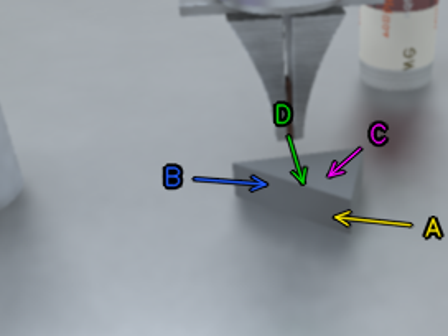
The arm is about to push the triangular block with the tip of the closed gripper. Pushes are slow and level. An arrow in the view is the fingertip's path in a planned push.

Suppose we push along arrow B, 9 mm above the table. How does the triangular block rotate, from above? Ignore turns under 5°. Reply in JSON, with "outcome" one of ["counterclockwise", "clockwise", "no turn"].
{"outcome": "no turn"}
